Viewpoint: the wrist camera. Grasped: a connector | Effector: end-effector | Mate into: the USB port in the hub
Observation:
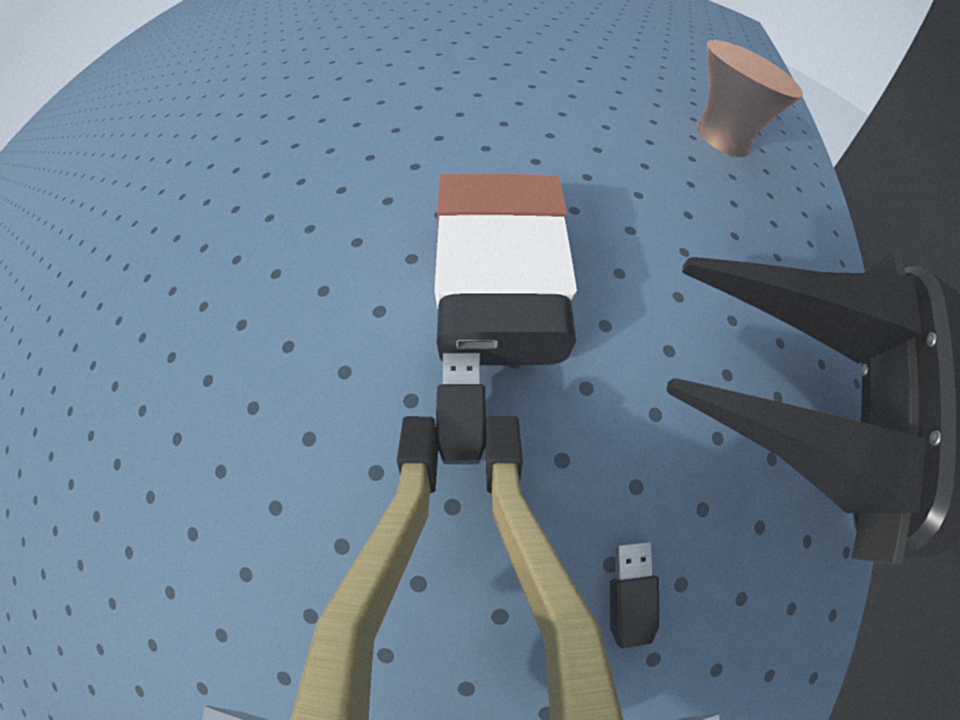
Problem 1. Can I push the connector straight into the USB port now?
Not yet. Move the connector 5 mm right and 6 mm toward the camera. Then guide it straight in.
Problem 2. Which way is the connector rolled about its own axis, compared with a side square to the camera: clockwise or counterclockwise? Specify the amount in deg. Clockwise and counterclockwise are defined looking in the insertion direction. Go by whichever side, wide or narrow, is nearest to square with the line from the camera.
counterclockwise, 2 degrees
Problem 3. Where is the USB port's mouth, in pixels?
[477, 344]
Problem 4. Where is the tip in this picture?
[461, 355]
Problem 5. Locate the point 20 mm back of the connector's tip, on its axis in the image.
[461, 412]
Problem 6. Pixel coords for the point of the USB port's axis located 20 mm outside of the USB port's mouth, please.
[477, 402]
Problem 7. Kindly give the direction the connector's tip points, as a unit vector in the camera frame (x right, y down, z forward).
[-0.01, -0.91, 0.41]
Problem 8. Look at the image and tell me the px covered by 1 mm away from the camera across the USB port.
1.4
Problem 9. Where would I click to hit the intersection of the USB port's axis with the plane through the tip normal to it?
[477, 348]
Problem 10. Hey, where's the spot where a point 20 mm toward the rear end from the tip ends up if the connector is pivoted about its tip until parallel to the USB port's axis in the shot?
[461, 412]
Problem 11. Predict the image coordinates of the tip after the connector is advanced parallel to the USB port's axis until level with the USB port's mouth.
[461, 351]
